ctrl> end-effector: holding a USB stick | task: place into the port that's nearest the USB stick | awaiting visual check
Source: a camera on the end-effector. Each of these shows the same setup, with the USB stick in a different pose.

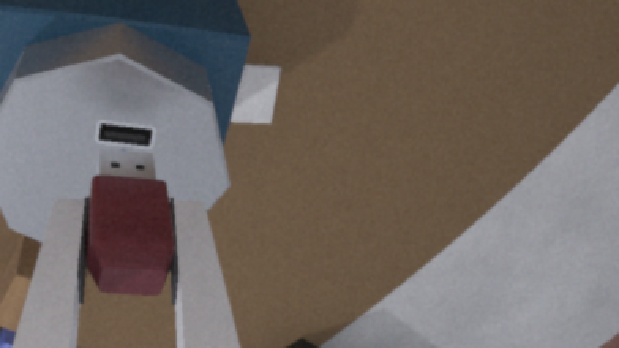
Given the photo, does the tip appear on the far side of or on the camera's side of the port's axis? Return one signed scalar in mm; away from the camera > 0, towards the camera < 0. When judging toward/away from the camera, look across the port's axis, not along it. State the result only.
-2

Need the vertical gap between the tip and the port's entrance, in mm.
12 mm

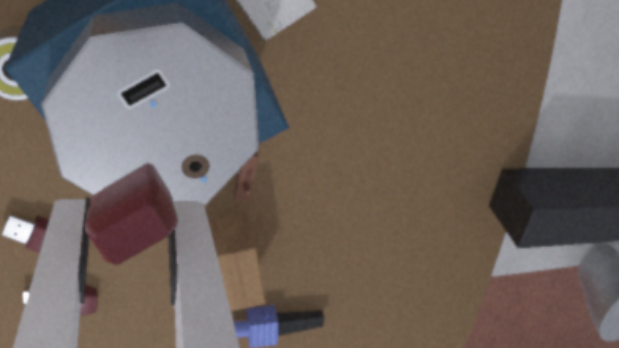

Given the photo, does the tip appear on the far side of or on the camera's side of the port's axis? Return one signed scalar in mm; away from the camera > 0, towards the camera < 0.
4

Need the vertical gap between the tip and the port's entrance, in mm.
40 mm

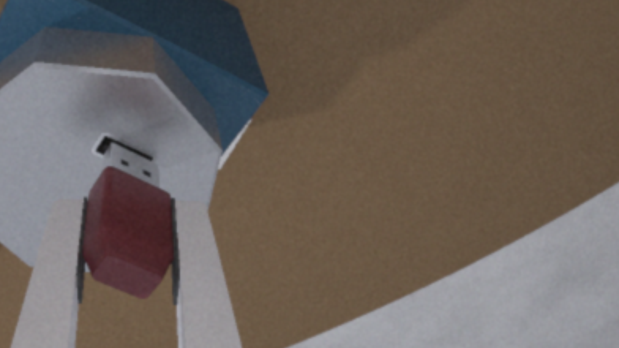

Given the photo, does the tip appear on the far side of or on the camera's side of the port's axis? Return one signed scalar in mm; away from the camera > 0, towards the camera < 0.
0

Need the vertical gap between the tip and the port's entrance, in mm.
2 mm

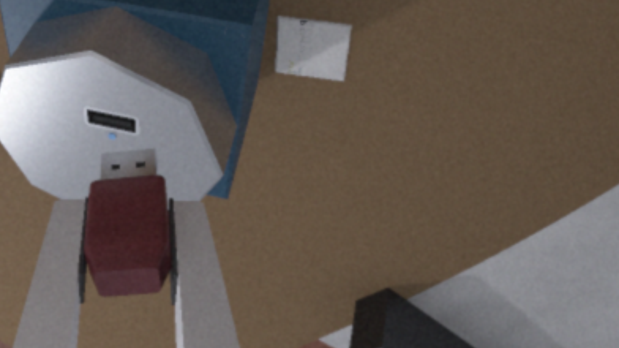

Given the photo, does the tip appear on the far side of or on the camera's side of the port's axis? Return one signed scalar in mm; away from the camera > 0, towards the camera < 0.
-7

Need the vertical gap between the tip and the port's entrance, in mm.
14 mm

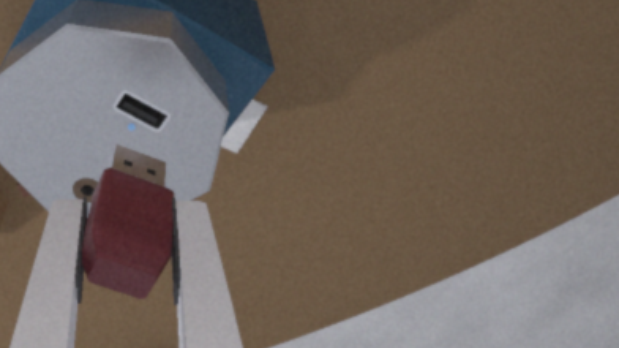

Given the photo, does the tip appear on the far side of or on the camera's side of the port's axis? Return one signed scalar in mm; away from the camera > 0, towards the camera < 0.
-1

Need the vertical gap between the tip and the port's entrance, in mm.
23 mm

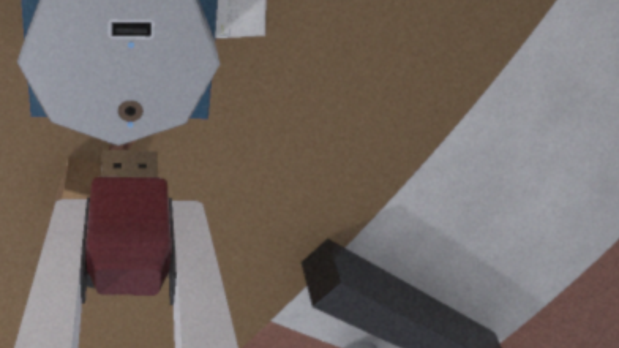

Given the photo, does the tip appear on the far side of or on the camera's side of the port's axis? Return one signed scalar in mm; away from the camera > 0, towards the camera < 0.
0

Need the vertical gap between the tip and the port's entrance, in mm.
66 mm

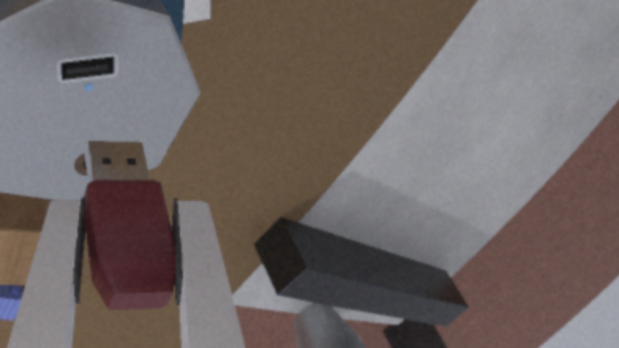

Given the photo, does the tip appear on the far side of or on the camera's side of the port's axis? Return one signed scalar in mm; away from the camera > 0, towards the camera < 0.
9

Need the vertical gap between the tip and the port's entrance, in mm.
19 mm

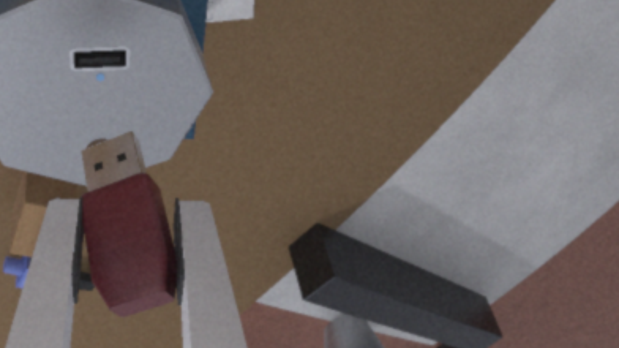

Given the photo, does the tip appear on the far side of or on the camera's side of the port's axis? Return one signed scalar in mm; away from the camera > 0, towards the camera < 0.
5

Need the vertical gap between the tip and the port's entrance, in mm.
24 mm
